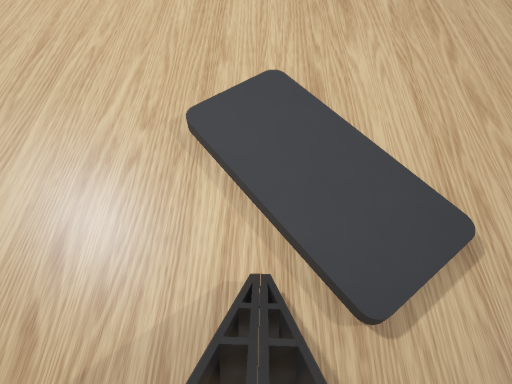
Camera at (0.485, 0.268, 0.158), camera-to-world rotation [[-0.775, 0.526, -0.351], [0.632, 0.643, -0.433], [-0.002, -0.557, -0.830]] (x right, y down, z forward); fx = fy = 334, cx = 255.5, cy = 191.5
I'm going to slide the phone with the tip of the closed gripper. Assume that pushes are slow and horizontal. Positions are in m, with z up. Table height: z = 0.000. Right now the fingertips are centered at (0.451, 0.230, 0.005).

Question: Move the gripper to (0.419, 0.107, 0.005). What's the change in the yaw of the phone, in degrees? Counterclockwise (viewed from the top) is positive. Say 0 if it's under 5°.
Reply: 0
